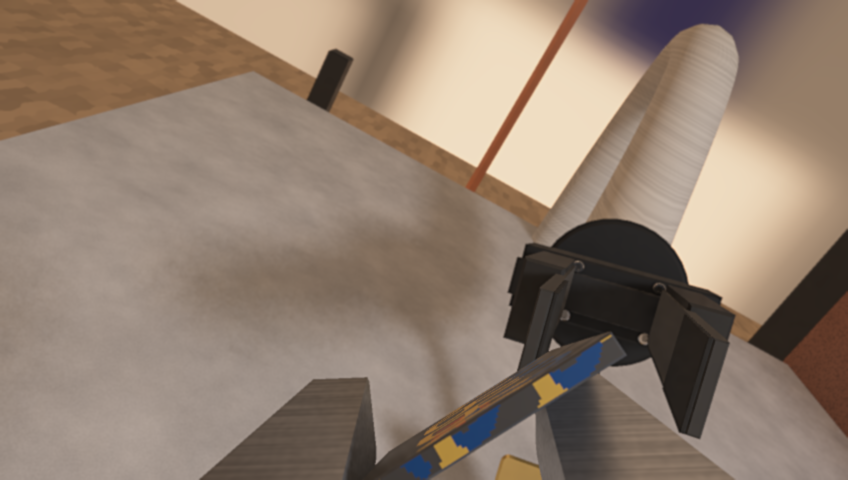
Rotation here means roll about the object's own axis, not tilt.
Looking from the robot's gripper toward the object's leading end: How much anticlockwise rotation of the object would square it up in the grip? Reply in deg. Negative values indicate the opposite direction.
-29
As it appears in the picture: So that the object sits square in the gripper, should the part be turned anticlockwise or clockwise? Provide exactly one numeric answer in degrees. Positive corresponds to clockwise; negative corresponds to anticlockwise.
+29
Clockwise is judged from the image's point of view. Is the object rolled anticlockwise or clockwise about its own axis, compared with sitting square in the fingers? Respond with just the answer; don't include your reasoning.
anticlockwise
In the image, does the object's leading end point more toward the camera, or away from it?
away
